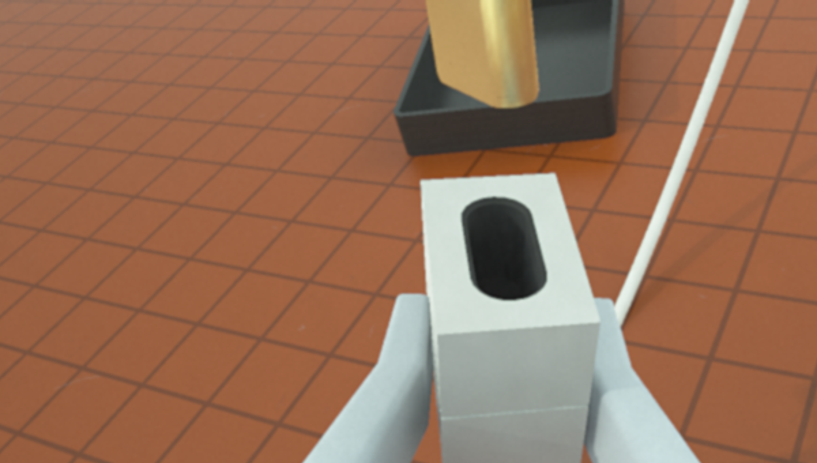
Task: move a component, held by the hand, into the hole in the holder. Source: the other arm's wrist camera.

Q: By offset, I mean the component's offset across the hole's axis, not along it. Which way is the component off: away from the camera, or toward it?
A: away
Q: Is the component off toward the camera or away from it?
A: away
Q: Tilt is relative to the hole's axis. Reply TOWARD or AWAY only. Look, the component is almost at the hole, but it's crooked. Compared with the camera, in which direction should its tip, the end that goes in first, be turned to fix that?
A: AWAY
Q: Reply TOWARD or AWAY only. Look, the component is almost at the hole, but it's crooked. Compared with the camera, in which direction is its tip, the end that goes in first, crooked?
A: TOWARD
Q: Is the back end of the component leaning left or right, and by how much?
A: Left, 8°
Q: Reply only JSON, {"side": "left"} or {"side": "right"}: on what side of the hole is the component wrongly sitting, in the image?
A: {"side": "left"}
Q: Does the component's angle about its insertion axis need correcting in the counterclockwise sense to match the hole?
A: No.
